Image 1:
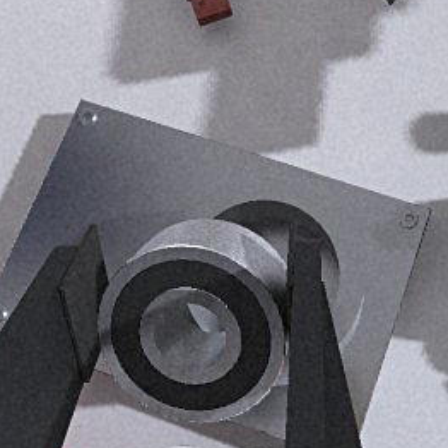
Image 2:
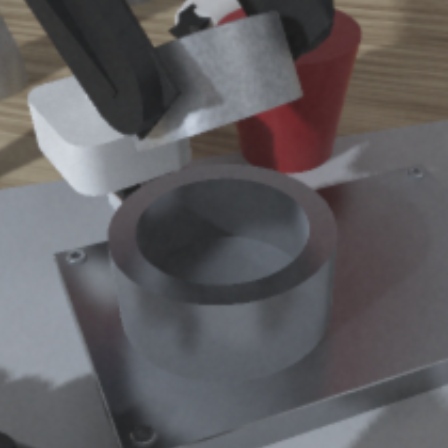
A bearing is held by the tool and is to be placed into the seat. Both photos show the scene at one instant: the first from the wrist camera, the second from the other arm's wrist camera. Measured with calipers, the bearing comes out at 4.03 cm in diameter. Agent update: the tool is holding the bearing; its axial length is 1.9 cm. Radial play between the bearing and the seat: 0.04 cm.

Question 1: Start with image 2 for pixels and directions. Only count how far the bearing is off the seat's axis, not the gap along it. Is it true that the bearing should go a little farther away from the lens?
No
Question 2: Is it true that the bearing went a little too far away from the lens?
Yes
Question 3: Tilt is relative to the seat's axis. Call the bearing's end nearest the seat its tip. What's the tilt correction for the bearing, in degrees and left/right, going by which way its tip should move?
15.7° left
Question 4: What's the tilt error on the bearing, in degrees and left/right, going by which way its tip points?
15.7° right
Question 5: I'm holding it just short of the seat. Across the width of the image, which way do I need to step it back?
To the left.
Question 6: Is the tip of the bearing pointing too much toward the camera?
Yes
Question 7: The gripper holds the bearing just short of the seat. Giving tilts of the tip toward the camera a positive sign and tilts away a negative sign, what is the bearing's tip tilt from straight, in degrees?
+28.3°
